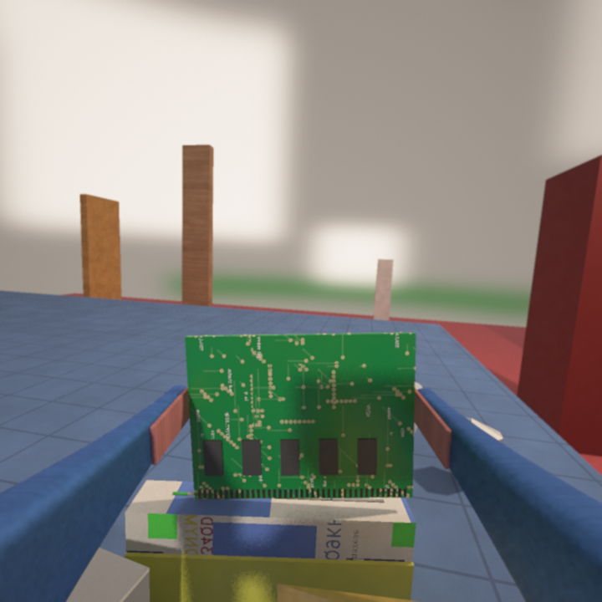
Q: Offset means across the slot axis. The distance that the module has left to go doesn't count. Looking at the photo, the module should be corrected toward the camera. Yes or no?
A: No
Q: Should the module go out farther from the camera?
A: Yes
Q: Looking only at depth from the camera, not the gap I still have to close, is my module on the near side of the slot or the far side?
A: It's on the near side.
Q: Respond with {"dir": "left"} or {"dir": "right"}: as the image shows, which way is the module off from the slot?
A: {"dir": "right"}
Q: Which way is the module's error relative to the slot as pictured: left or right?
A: Right
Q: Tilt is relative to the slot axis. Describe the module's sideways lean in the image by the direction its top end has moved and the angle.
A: Left, 3.7°
